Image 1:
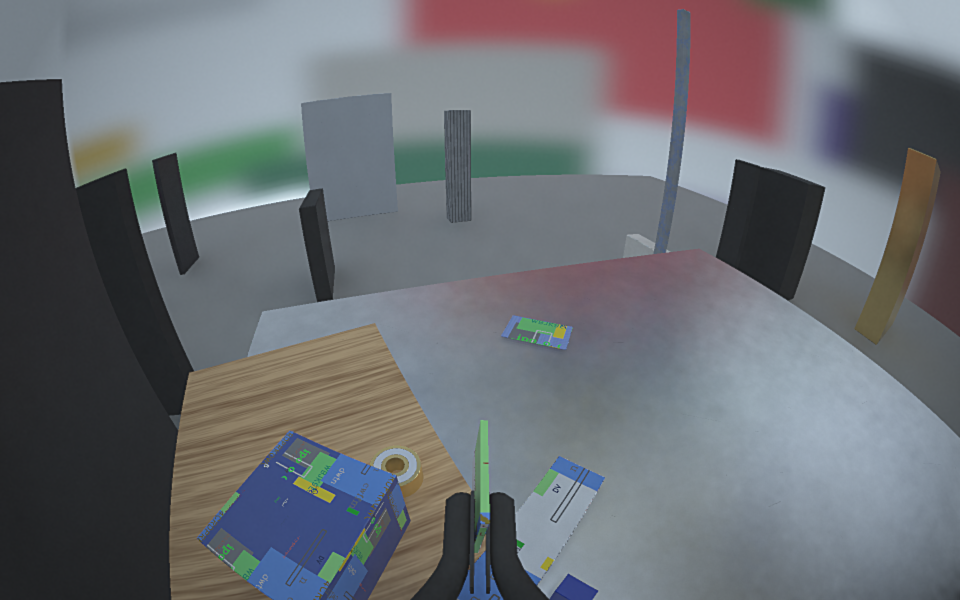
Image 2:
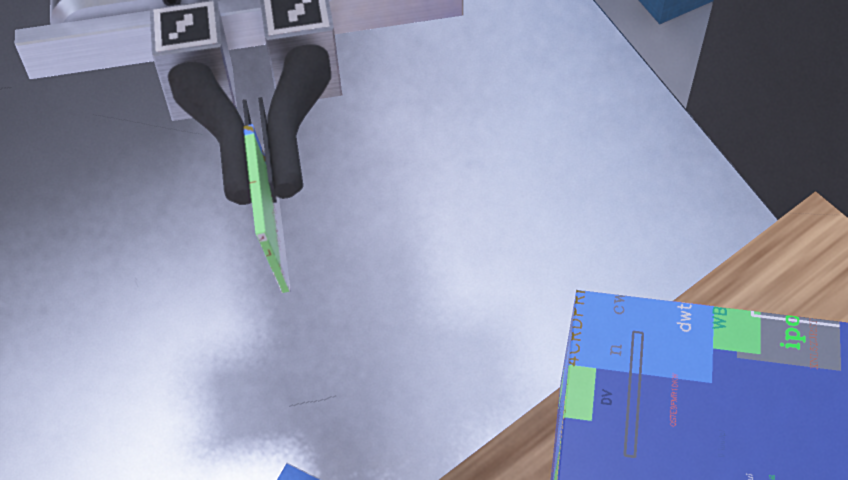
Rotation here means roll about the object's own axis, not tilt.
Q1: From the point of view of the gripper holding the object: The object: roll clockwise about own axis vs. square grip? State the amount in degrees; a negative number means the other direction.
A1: 6
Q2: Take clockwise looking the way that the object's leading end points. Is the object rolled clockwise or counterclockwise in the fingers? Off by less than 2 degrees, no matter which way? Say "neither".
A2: Clockwise
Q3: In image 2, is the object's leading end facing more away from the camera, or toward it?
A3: Toward
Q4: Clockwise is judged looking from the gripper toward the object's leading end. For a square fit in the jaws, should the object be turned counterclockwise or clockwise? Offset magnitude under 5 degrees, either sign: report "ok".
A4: Counterclockwise
